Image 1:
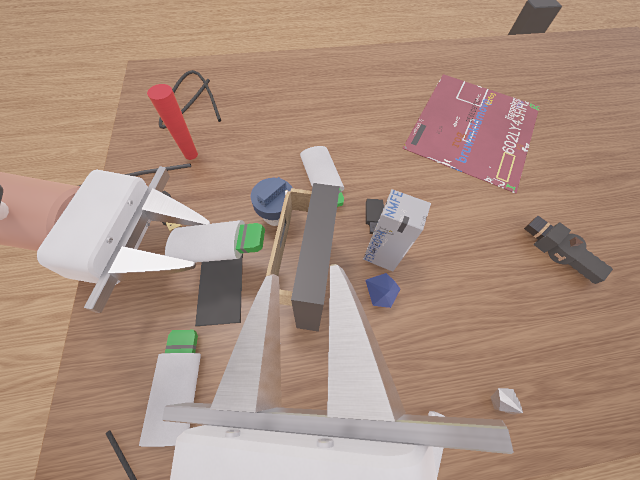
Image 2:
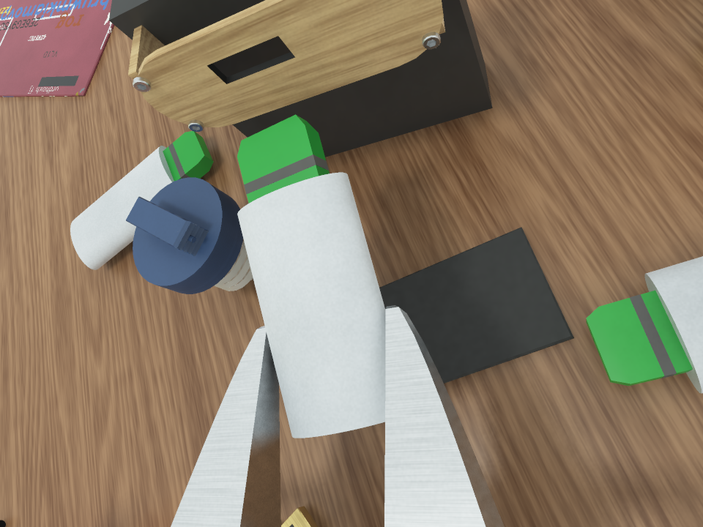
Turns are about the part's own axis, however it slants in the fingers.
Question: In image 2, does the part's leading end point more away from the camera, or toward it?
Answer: away
